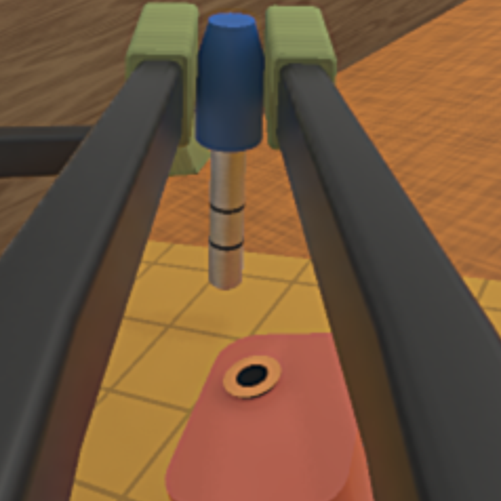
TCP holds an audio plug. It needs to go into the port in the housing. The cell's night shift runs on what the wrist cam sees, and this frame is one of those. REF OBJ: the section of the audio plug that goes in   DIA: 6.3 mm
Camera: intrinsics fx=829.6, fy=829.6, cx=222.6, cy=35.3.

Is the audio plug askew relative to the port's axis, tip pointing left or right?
Left
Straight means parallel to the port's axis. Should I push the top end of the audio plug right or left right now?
Left
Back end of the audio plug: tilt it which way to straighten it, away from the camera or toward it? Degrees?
Away from the camera, 6°
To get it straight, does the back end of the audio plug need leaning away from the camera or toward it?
Away from the camera
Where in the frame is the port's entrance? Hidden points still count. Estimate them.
(252, 375)
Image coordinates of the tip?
(225, 283)
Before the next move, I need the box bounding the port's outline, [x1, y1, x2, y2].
[235, 364, 268, 387]
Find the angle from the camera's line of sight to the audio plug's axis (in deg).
55°
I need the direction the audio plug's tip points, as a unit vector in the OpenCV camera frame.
[-0.02, 0.95, 0.32]
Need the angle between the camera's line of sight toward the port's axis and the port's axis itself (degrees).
53°
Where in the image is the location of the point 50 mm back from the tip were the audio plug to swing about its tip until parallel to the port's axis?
(152, 33)
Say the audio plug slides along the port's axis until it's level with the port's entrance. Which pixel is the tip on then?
(252, 375)
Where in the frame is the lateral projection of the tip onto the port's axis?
(225, 283)
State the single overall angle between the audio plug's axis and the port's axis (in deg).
16°
